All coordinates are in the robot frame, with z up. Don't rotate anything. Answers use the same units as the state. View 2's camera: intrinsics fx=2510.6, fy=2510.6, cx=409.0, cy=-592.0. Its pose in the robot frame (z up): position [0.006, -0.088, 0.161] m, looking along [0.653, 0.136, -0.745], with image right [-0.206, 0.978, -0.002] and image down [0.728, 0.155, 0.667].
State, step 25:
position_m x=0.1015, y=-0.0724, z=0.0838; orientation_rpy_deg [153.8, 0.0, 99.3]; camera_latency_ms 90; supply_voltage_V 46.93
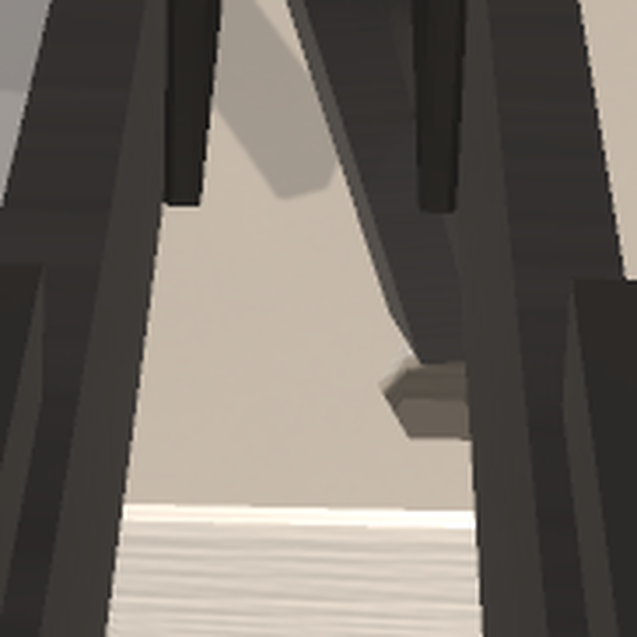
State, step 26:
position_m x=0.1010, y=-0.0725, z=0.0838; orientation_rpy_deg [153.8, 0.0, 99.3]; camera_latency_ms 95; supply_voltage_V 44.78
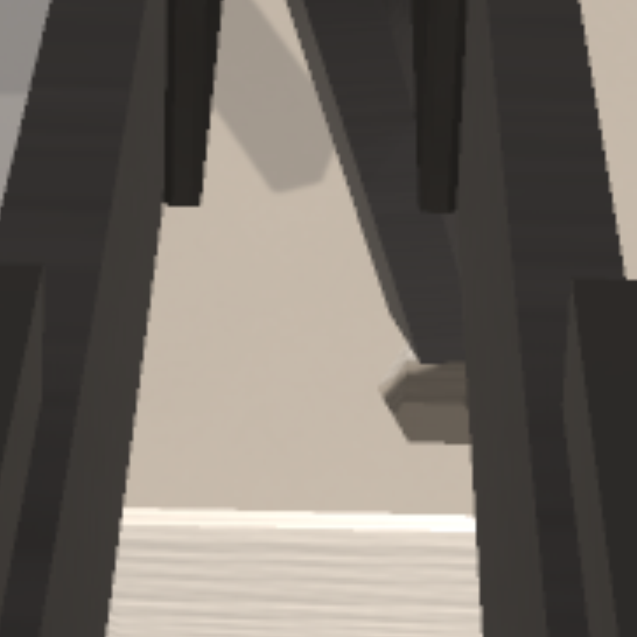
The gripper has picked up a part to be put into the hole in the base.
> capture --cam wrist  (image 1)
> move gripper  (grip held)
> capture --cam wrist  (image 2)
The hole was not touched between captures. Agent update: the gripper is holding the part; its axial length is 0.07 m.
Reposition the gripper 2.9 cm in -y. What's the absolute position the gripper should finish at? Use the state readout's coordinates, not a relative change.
x=0.1010, y=-0.1015, z=0.0838
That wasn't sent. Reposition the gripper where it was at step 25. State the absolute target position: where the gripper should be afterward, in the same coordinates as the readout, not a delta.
x=0.1015, y=-0.0724, z=0.0838
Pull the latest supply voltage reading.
44.78 V
